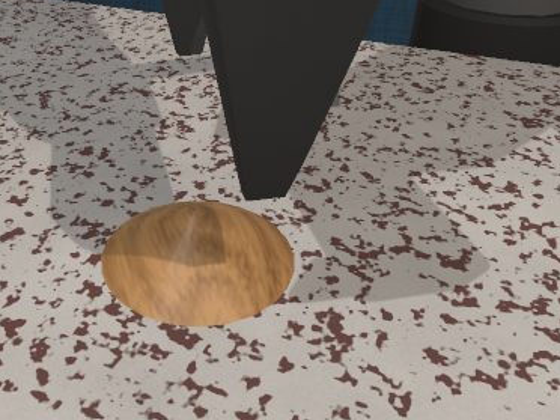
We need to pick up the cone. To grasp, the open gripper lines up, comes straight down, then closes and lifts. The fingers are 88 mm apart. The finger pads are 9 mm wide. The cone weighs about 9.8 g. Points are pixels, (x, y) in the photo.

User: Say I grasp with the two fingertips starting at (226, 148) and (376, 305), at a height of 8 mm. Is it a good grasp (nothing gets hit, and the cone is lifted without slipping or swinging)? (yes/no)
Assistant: no
